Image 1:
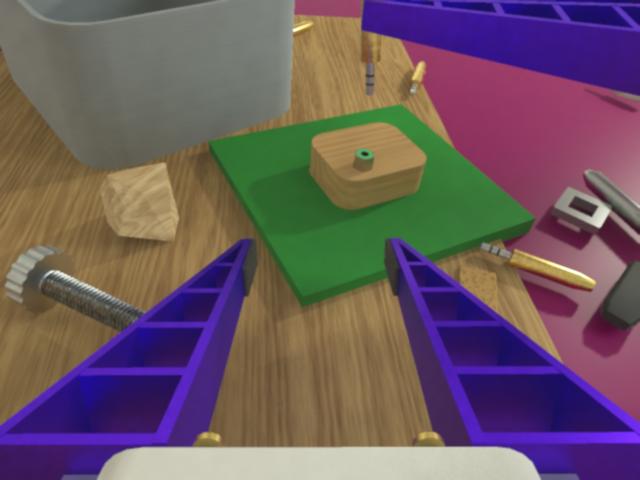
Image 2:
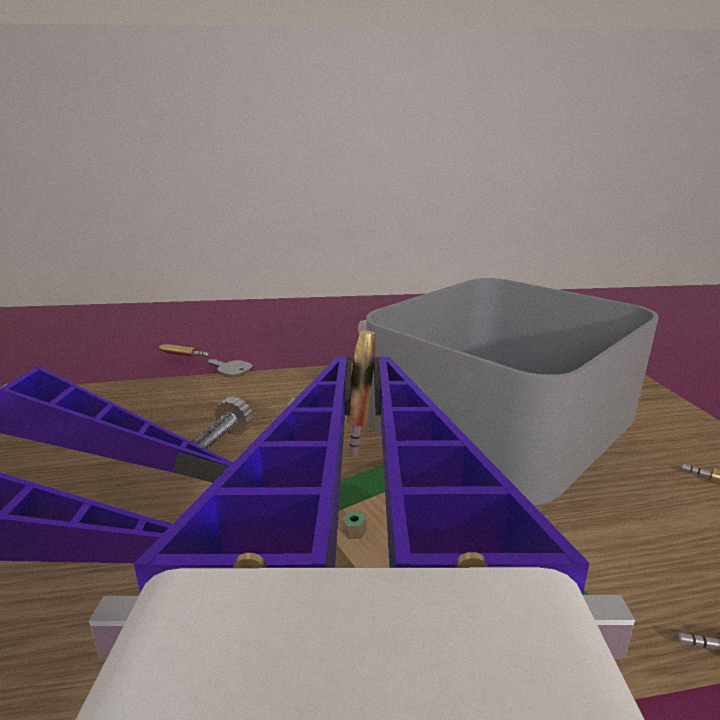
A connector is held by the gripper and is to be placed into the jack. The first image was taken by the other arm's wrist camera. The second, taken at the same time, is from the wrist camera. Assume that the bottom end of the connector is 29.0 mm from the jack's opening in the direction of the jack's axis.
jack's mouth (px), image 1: (364, 153)
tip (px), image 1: (369, 94)
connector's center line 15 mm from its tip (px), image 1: (370, 57)
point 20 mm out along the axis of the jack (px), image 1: (371, 114)
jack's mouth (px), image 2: (354, 518)
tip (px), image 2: (352, 455)
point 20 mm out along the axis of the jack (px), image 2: (353, 477)
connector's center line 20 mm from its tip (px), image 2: (358, 407)
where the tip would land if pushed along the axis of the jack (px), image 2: (353, 515)
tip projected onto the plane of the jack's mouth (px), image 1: (360, 153)
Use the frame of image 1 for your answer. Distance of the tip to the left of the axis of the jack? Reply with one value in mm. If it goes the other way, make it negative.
+2.1
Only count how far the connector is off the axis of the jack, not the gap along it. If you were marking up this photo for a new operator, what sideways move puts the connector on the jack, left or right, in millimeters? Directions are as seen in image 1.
Right, 2.1 mm
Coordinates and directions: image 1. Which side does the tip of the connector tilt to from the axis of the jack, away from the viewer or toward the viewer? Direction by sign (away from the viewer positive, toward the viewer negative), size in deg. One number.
-6
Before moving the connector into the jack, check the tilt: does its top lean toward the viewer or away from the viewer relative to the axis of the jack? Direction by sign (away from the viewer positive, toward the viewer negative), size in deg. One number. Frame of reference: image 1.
+6
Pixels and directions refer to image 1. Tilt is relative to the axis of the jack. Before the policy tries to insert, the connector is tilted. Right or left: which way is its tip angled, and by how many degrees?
Right, 8 degrees
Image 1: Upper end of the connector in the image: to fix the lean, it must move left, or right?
right
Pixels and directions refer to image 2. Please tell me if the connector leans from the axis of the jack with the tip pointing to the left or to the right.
left
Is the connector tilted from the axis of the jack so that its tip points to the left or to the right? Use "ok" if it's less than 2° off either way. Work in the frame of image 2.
left
